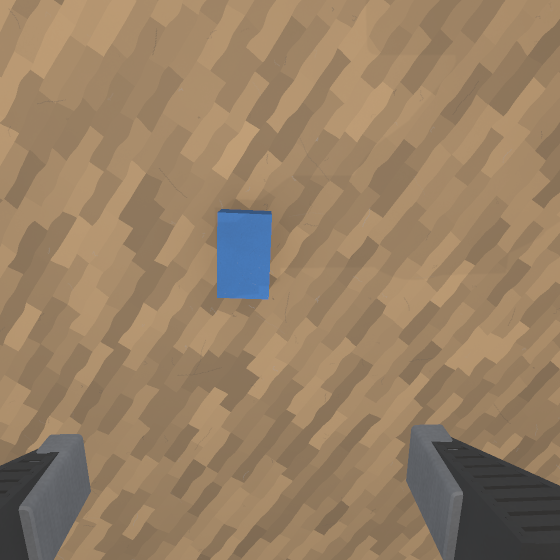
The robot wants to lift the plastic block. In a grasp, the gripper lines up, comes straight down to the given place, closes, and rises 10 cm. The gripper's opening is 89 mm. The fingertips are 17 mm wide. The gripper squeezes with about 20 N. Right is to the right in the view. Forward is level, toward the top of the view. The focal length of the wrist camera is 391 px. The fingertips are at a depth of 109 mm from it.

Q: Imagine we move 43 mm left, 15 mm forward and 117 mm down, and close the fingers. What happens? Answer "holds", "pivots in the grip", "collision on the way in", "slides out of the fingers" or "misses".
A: collision on the way in

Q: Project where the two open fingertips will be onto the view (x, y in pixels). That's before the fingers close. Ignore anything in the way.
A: [96, 290] and [258, 288]

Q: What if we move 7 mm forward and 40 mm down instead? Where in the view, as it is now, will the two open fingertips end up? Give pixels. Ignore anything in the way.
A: [132, 370] and [371, 365]

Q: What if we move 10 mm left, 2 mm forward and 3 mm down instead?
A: [54, 451] and [369, 442]

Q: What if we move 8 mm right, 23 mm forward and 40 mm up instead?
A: [10, 520] and [549, 501]

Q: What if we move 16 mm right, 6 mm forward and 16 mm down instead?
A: [159, 407] and [439, 400]

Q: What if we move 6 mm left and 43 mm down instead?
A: [119, 383] and [352, 378]

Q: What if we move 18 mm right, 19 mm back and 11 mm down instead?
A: [170, 487] and [446, 478]

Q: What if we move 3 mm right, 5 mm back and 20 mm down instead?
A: [124, 434] and [393, 427]
